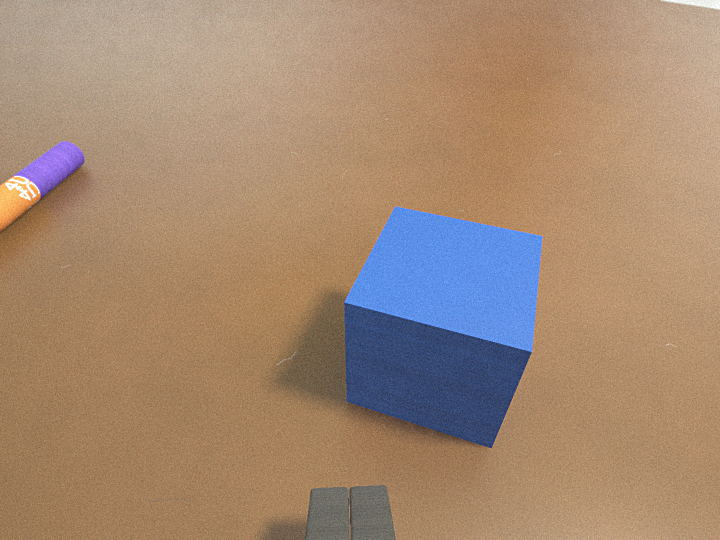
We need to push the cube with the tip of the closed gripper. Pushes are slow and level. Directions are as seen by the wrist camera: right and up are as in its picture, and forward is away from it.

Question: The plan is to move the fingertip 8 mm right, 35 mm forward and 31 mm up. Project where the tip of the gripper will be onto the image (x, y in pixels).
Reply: [376, 347]

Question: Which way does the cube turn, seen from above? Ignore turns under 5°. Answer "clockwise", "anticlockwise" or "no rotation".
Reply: clockwise
